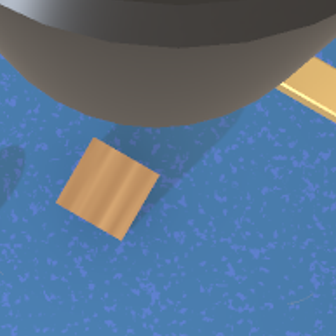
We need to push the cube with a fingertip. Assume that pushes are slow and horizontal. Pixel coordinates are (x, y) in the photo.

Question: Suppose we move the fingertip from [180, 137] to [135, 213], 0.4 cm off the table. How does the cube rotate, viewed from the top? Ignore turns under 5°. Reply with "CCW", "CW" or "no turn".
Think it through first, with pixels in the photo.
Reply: In the photo, it goes mostly down.
The center of mass is at [108, 190].
The push's line passes right of the center of mass.
Pushing down, right of the center of mass, turns it clockwise.
Answer: CW
